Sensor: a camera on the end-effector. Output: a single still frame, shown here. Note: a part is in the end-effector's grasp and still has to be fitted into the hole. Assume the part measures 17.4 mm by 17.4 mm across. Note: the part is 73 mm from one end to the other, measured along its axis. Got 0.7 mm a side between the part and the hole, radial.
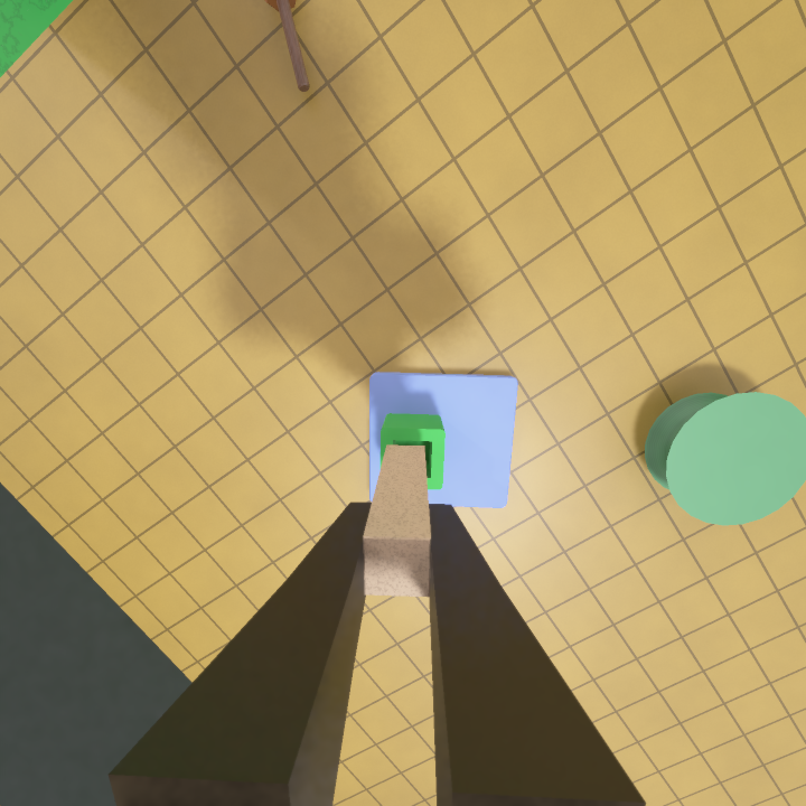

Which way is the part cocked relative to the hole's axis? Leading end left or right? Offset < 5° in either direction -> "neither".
neither
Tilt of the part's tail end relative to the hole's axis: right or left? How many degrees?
0°
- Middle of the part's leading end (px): [405, 463]
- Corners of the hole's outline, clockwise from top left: [393, 440], [432, 441], [430, 478], [392, 476]
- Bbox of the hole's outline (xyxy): [392, 440, 432, 478]
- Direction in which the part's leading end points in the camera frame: [0.04, -0.21, 0.98]
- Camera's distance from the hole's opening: 17.1 cm
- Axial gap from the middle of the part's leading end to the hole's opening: 6.4 mm
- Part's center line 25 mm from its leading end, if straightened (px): [403, 486]
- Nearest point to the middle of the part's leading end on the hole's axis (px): [411, 464]
